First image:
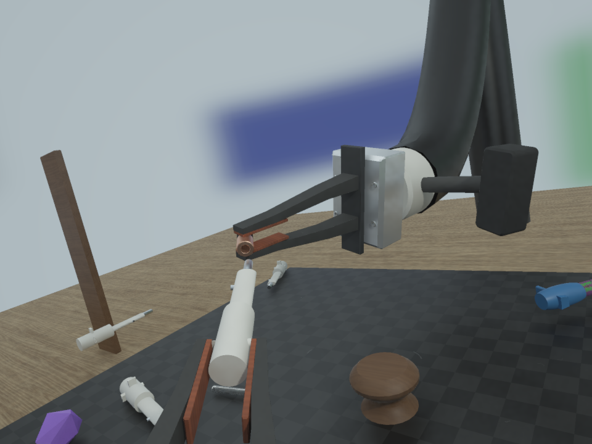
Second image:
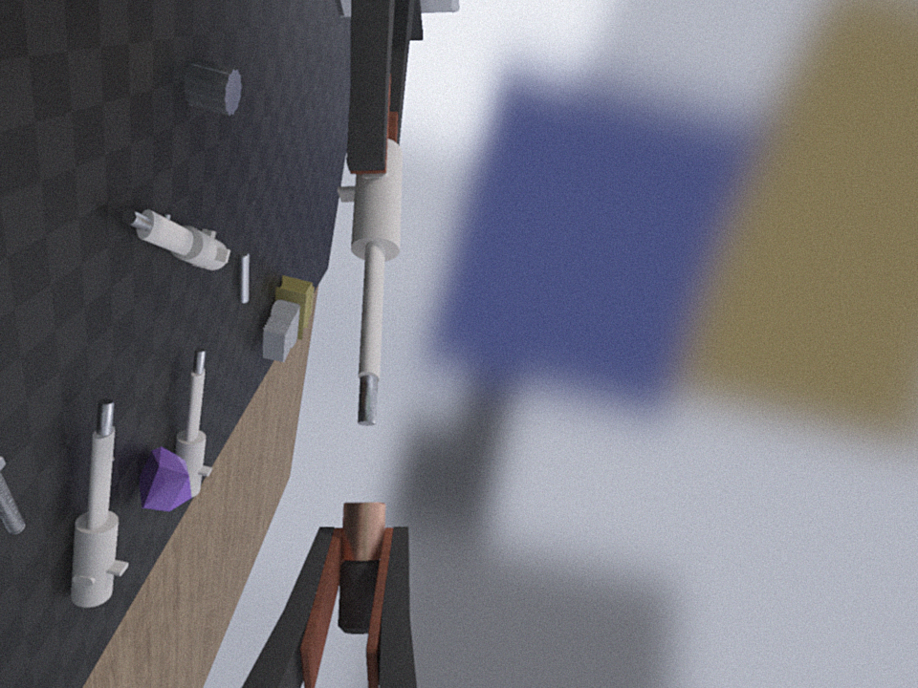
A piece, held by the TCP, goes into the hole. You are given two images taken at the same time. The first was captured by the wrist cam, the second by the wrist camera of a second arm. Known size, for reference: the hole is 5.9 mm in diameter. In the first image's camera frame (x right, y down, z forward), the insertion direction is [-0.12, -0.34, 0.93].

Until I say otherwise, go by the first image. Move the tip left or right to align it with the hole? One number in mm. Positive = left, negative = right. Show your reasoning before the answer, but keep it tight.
Tip at (248, 262), hole at (245, 249)
Gap along the axis ≈ 20.8 mm
Pushed straight in, it lands at (248, 248)
Its miss has a component of 3.0 px right
Scale that way ≈ 1.55 px/mm
Offset = 3.0 / 1.55 = 1.9 mm
Answer: 1.9

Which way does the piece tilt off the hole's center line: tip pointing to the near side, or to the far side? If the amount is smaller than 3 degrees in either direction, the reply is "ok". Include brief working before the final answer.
If it were straight, the piece would be seen about 26° from end-on
It's seen about 27° from end-on
Its rear end leans 27 - 26 = 1° to the far side, so its tip points to the near side
Answer: ok

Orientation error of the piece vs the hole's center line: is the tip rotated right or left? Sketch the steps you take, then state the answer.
Tip at (248, 262)
50 mm back along its center line: (239, 309)
If it were straight, that would be at (250, 308)
The difference has a component of 11.0 px left
At about 2.1 px/mm, that's 11.0 / 2.1 = 5.2 mm
Its rear end leans asin(5.2 / 50) = 6° that way, so its tip points right
Answer: Right
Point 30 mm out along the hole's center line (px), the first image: (245, 270)
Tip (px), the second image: (366, 423)
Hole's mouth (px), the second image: (364, 502)
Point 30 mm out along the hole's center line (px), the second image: (368, 392)
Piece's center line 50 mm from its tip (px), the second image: (374, 263)
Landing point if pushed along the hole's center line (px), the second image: (363, 502)
